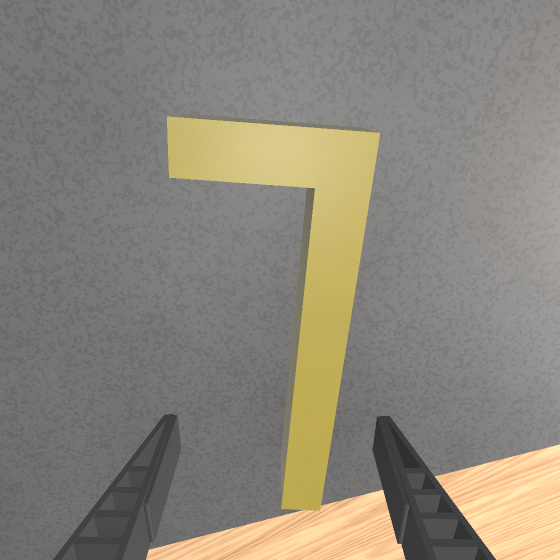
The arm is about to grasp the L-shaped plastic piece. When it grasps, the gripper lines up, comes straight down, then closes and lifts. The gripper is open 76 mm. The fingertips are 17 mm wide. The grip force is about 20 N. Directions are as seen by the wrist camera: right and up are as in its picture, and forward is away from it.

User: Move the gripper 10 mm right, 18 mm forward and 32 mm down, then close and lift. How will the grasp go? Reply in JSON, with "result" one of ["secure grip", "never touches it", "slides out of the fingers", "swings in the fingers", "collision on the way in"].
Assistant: {"result": "secure grip"}

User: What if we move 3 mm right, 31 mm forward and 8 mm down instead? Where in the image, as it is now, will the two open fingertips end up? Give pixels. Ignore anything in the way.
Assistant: (202, 423) and (365, 424)
